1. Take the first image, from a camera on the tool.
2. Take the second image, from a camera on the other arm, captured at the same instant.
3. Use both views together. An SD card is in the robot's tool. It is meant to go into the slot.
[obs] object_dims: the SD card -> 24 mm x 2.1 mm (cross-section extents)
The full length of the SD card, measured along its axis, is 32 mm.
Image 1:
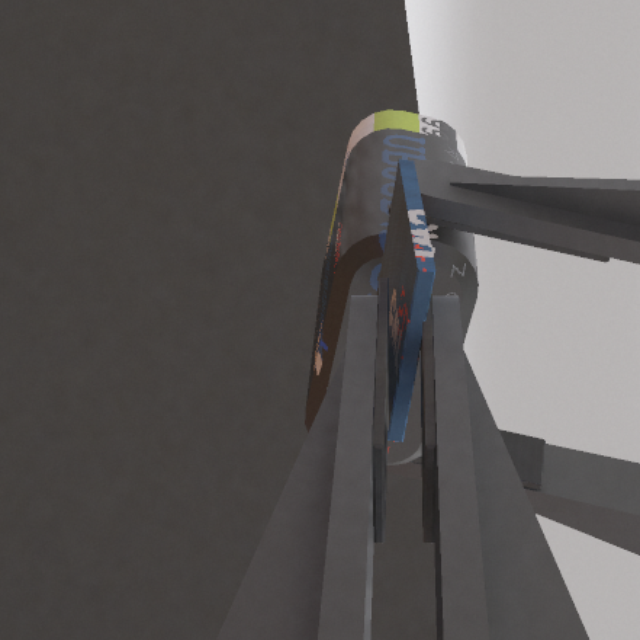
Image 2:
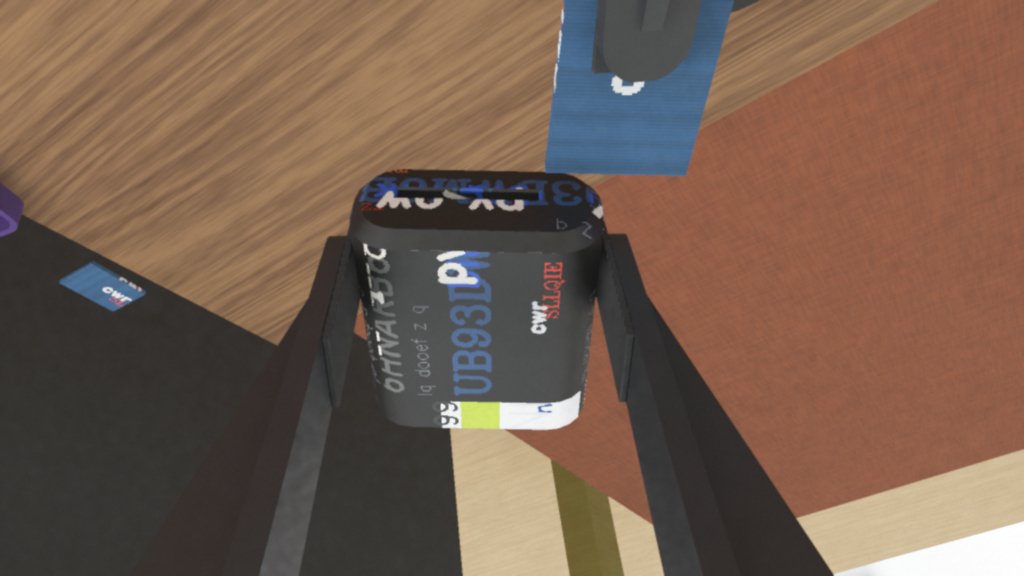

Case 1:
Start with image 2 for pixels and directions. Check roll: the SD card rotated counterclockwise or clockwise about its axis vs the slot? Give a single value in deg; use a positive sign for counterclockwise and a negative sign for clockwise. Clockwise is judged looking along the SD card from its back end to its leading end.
3.4
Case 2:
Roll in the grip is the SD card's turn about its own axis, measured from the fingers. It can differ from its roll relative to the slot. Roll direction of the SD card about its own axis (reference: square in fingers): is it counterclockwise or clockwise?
Clockwise
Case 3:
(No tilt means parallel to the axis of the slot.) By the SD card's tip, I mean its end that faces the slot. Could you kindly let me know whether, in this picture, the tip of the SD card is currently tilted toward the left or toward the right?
The tip is tilted toward the left.
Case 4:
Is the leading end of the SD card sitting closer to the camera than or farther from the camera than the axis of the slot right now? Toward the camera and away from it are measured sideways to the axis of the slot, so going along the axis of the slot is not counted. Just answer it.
Farther
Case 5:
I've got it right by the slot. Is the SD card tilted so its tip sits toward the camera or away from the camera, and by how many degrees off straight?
Tip away from the camera, 3.6°
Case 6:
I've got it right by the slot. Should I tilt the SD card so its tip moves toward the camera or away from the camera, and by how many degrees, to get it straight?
Tip toward the camera, 3.6°
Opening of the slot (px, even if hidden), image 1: (376, 372)
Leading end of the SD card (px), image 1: (392, 239)
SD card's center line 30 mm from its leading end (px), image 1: (408, 351)
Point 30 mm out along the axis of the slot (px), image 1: (371, 499)
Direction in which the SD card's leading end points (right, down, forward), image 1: [-0.09, -0.55, 0.83]
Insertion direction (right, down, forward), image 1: [-0.01, -0.58, 0.81]
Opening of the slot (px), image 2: (467, 193)
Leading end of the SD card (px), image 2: (615, 171)
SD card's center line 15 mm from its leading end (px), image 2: (629, 95)
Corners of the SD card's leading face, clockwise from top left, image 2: (544, 165), (683, 169), (685, 176), (545, 173)
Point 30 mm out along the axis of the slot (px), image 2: (462, 26)
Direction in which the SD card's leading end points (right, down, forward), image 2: [-0.06, 0.68, 0.73]
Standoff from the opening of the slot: 3 mm
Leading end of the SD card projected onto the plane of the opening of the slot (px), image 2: (613, 187)
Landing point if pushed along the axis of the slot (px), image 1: (393, 228)
